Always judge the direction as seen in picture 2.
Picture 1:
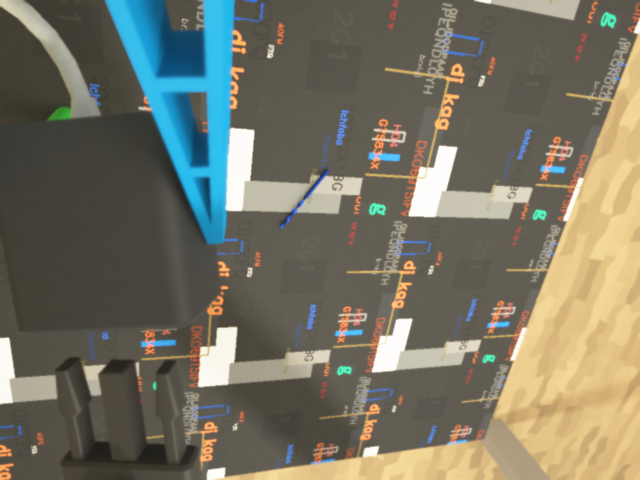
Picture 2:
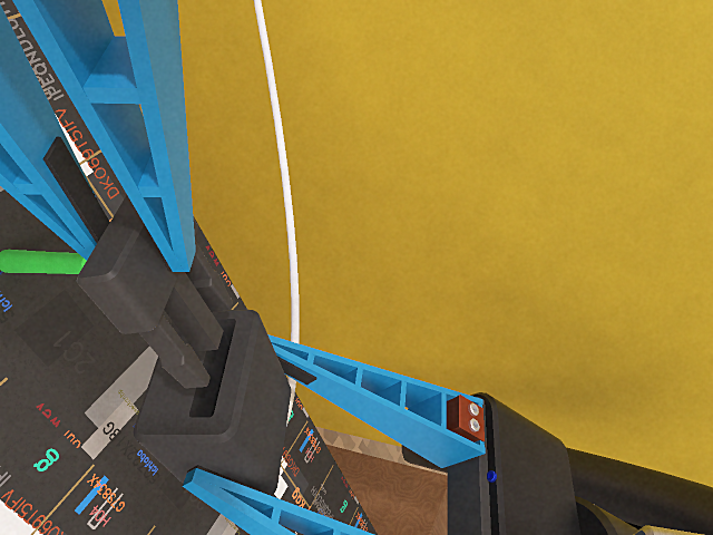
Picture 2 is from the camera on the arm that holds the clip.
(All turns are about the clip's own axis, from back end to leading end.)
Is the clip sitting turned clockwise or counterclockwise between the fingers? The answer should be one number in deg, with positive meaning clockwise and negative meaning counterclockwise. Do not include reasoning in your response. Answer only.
+1

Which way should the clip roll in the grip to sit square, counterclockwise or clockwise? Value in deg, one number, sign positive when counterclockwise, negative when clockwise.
+1

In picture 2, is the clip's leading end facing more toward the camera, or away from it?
away
